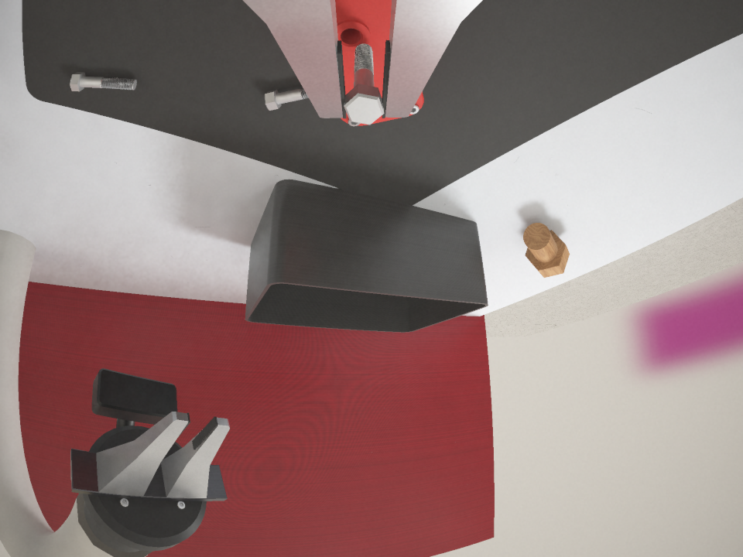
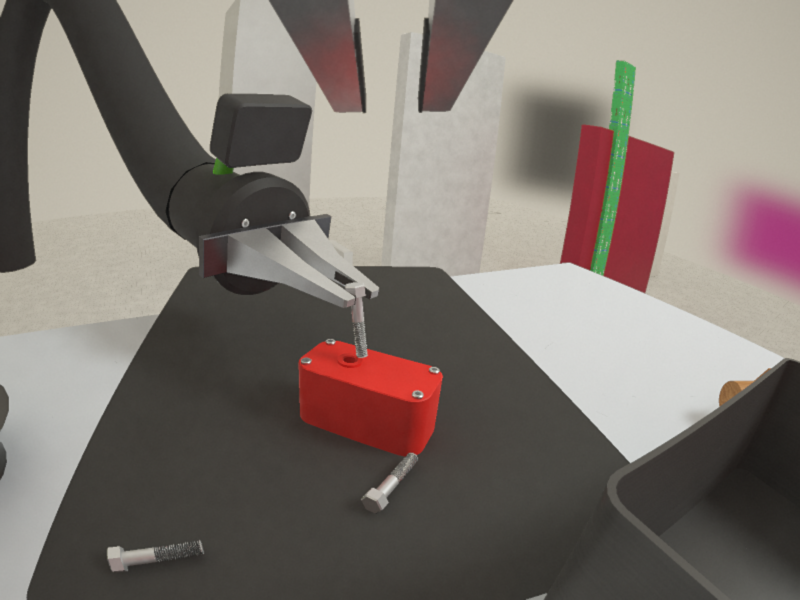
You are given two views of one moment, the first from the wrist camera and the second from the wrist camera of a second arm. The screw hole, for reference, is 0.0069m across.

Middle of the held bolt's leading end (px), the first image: [363, 50]
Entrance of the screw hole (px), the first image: [350, 37]
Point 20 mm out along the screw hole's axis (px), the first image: [350, 73]
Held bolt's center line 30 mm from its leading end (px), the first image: [364, 95]
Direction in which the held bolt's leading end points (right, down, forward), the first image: [-0.02, -0.87, 0.50]
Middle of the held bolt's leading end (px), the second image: [362, 355]
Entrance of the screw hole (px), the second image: [350, 359]
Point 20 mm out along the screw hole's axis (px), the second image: [351, 324]
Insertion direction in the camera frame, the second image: [-0.09, 0.93, 0.37]
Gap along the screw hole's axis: 2.2 mm
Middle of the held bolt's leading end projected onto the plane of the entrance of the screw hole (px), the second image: [361, 359]
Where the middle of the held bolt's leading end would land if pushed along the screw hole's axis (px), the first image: [363, 47]
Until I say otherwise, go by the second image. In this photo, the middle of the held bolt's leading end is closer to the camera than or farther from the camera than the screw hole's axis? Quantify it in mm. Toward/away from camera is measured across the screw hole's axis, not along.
Farther, 0.2 mm
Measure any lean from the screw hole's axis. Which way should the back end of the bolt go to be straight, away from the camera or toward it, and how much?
Toward the camera, 7 degrees.
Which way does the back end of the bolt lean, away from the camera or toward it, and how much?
Away from the camera, 7 degrees.
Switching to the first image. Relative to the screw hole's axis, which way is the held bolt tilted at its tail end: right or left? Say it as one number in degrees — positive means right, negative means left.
-1
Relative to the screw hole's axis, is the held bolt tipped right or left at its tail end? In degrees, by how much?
Left, 1°
